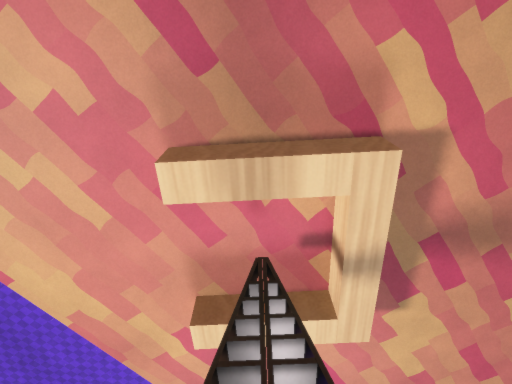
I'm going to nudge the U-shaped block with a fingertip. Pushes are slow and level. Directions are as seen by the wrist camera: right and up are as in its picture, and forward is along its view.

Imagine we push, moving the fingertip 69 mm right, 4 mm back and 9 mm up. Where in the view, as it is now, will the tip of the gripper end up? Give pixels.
(396, 247)

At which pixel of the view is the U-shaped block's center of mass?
(299, 252)

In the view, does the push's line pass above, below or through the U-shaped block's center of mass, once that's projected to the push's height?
Through it

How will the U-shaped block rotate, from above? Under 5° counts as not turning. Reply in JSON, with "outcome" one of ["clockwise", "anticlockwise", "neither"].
{"outcome": "neither"}
